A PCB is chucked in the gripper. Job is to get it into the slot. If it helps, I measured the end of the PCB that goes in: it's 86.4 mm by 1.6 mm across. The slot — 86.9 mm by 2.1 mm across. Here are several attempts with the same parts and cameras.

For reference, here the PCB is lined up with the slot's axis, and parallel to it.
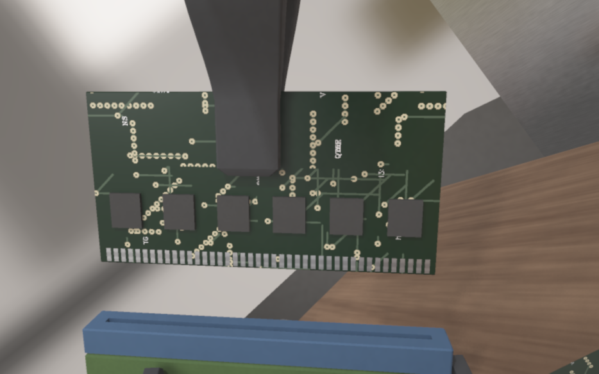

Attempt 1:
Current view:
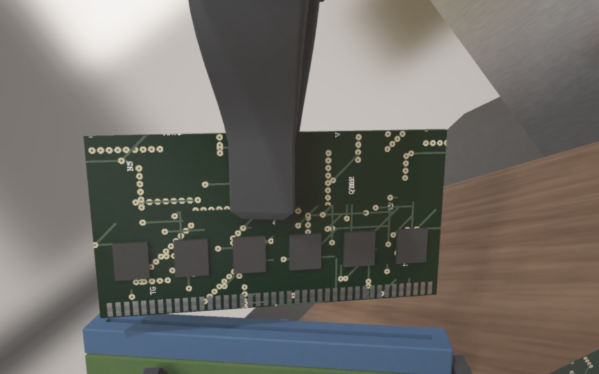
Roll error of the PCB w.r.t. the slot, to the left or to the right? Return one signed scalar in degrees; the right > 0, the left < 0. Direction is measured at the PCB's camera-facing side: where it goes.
14.8
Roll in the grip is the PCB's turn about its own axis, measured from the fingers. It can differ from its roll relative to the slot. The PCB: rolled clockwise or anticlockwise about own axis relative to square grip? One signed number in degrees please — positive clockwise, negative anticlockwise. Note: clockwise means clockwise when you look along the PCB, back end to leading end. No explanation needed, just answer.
-14.8
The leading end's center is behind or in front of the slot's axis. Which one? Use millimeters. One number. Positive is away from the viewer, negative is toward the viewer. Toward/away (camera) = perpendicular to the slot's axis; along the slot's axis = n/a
-2
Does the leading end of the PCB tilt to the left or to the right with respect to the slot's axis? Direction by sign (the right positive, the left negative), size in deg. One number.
0.0
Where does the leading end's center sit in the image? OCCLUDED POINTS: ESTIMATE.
[276, 304]
